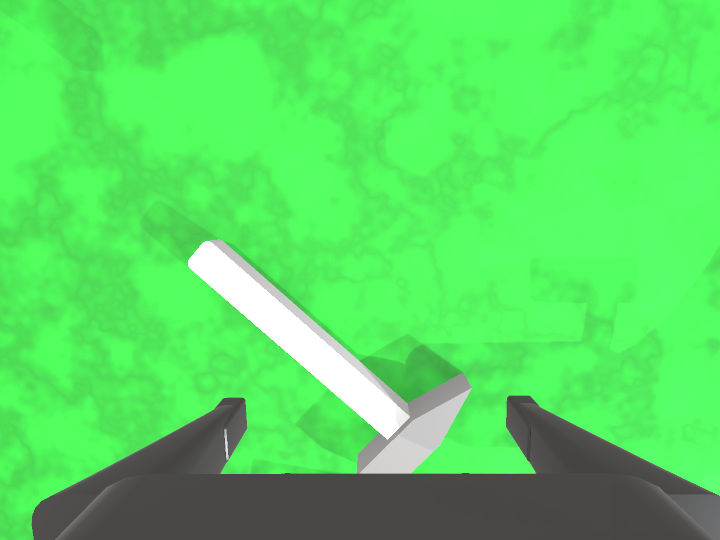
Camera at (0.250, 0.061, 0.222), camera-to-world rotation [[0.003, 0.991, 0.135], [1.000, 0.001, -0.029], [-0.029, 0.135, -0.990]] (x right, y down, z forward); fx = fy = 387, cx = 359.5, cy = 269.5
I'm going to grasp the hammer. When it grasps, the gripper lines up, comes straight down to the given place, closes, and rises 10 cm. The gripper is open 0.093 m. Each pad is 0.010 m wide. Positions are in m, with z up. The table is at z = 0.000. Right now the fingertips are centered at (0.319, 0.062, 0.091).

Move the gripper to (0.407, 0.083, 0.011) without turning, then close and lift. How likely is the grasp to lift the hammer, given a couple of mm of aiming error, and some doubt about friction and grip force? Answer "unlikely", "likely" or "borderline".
unlikely

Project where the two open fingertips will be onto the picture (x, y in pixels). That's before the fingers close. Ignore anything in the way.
(330, 485) and (488, 484)

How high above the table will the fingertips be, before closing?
0.011 m

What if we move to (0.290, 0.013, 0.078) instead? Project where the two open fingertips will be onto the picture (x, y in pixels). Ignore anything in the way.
(129, 325) and (367, 322)

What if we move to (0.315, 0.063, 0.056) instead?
(273, 366) and (481, 364)
